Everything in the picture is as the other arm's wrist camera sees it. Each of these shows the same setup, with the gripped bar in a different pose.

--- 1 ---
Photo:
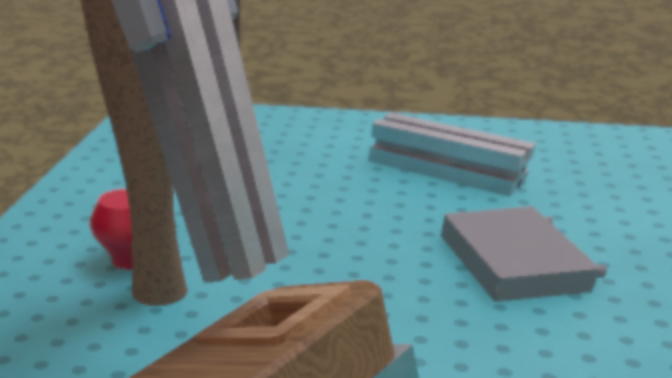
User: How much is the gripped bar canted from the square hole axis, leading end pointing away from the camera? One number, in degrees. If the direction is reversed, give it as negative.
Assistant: 0

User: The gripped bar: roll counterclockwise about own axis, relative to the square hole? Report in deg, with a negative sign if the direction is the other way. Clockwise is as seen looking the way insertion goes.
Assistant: 4
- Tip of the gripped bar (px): [246, 269]
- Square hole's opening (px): [270, 311]
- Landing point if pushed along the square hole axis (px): [257, 305]

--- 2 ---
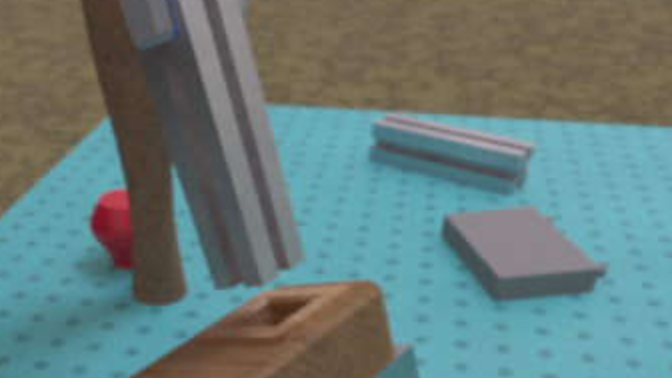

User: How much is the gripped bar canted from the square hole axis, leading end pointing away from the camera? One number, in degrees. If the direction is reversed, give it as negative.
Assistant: 0

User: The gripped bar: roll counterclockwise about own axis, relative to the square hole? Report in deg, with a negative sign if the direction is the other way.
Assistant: 0
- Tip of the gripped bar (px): [259, 275]
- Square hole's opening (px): [270, 311]
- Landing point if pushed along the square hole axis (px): [270, 311]

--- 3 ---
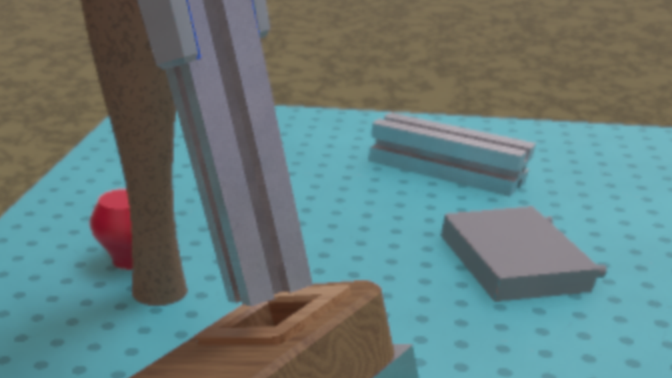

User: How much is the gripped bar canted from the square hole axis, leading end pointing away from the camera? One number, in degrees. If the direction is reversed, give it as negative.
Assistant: -5

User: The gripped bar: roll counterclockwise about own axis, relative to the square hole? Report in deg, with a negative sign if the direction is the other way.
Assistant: -25
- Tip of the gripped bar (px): [269, 293]
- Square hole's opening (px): [270, 311]
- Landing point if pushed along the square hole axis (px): [274, 312]

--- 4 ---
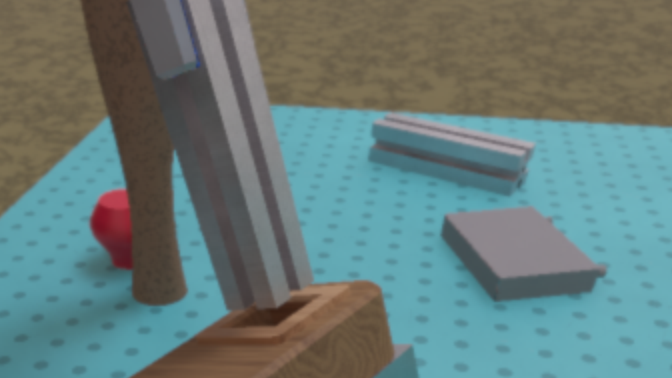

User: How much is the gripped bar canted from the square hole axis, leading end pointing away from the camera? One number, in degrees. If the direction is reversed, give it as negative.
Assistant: 0

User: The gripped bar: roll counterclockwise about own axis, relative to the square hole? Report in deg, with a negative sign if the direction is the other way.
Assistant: 3
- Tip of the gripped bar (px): [270, 296]
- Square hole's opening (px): [270, 311]
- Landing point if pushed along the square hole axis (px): [273, 307]

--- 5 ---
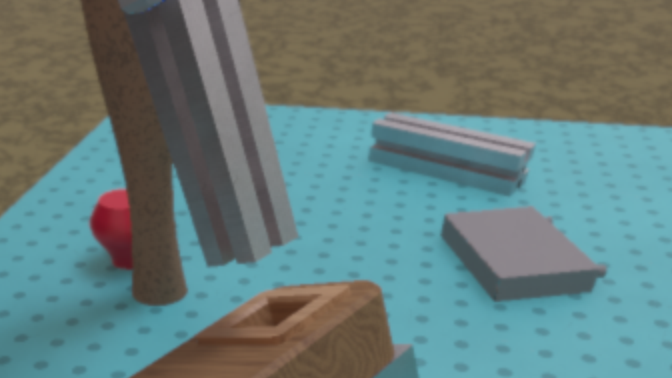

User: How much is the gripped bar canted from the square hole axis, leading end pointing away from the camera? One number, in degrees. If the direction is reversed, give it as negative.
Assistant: 0

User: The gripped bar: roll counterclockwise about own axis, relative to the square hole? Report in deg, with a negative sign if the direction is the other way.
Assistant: 0
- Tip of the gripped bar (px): [252, 252]
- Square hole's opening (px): [270, 311]
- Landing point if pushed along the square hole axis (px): [269, 311]

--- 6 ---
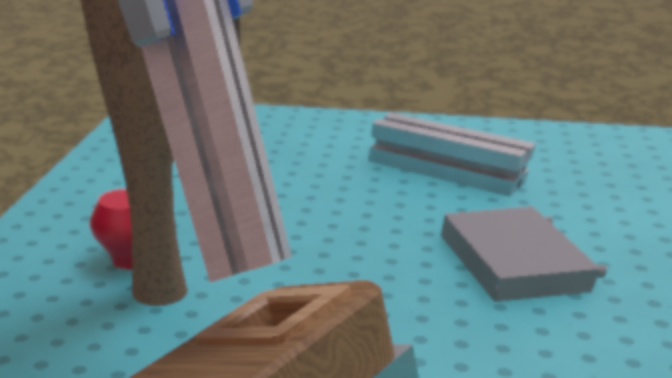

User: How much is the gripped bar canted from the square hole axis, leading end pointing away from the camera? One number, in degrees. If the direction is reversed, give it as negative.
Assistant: -12

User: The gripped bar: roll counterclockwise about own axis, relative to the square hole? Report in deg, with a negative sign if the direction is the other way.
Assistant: 26
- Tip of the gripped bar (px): [251, 269]
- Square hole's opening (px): [270, 311]
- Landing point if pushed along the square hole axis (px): [264, 313]

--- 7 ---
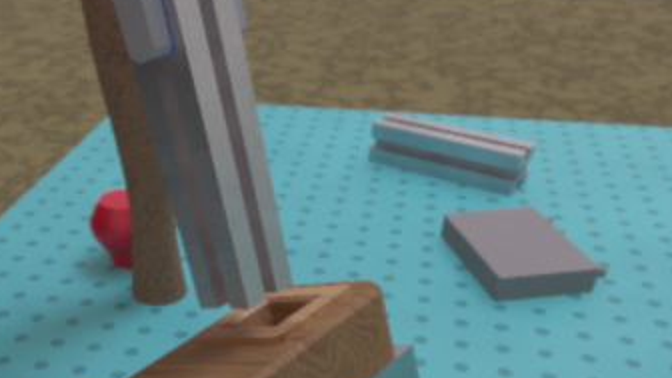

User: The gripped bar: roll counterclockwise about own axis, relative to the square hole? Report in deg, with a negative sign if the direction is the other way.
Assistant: 0
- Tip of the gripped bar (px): [246, 296]
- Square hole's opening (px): [270, 311]
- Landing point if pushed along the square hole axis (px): [254, 322]

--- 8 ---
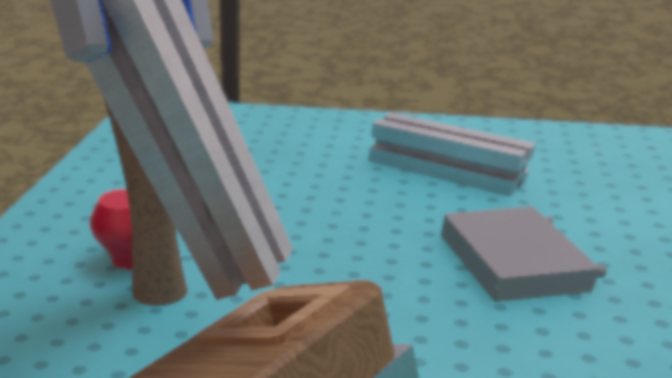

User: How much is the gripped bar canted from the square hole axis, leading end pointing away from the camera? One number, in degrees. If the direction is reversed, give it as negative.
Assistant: 9

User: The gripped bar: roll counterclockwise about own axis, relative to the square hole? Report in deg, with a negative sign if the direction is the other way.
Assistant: 17
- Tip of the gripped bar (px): [254, 274]
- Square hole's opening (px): [270, 311]
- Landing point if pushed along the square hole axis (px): [265, 310]
